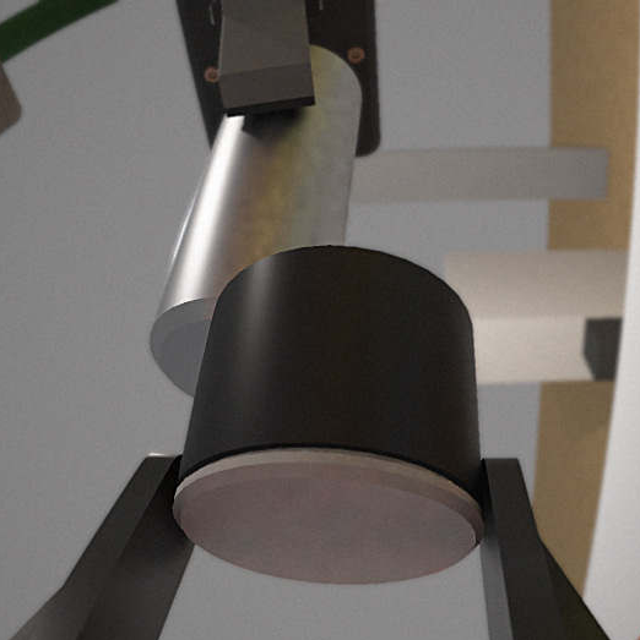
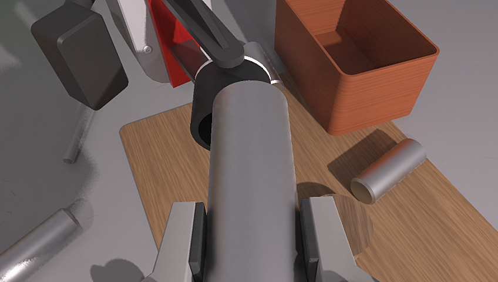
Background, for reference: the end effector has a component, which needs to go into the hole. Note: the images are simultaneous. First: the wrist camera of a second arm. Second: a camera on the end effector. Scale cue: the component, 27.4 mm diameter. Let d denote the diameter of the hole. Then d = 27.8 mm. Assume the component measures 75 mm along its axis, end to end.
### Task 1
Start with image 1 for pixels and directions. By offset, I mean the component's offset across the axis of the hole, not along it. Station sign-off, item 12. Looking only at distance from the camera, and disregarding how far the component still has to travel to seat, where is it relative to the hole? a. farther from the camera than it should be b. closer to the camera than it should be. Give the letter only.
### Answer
a
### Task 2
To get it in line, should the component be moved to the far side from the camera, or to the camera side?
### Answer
To the camera side, 11 mm.
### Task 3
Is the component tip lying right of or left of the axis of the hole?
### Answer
Left
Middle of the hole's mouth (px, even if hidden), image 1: (342, 337)
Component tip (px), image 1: (237, 370)
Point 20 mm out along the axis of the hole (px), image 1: (352, 232)
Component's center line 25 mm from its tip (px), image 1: (262, 248)
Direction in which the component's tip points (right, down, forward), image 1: [0.00, 0.81, -0.58]
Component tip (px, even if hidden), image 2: (250, 103)
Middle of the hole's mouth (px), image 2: (232, 131)
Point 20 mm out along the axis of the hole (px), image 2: (232, 173)
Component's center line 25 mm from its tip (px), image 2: (251, 159)
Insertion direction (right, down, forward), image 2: [-0.02, -0.79, 0.61]
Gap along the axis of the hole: 0 mm
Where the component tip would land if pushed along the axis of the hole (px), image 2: (250, 103)
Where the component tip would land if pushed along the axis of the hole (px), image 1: (237, 371)
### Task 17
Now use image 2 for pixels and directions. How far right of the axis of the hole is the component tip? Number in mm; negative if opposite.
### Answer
7
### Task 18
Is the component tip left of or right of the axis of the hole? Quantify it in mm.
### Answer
7 mm right
